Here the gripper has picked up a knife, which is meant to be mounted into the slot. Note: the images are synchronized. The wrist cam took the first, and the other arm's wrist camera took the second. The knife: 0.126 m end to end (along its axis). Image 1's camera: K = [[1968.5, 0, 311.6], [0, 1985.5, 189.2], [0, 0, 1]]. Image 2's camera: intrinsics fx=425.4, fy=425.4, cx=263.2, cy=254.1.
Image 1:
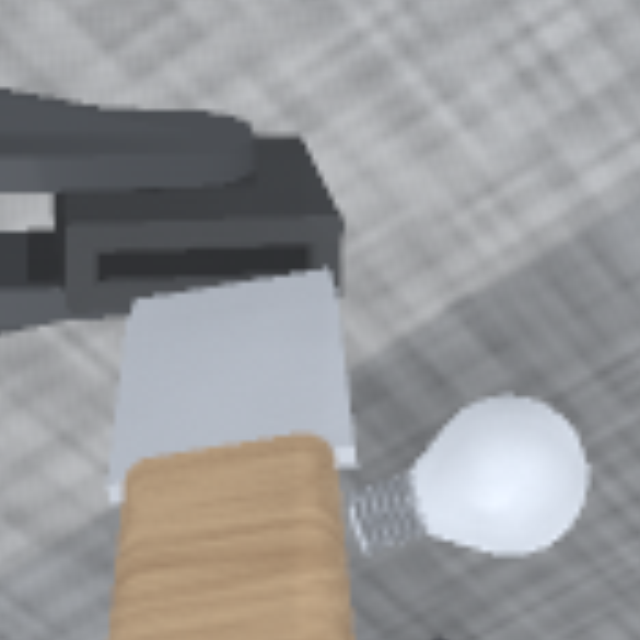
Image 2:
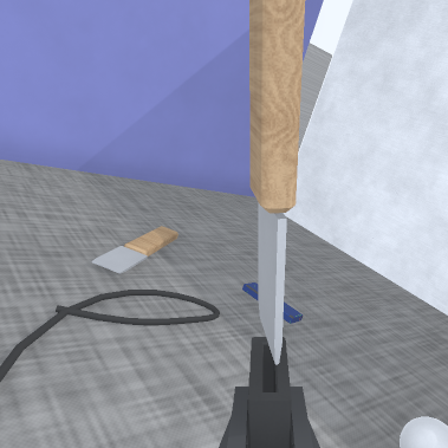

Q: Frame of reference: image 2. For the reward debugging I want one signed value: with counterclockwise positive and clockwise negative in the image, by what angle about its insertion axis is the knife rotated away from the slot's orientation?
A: 11°
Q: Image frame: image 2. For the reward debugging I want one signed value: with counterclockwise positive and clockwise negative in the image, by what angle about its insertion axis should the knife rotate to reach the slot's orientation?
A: -11°
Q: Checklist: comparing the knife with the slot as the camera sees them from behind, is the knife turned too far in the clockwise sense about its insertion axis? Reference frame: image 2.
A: No
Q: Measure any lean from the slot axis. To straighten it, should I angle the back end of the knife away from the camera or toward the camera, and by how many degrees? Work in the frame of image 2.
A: Away from the camera, 8 degrees
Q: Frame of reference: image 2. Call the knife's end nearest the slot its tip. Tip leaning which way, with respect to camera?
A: Away from the camera.
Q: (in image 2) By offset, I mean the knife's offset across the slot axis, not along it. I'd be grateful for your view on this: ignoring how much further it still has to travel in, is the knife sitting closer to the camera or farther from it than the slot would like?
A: farther
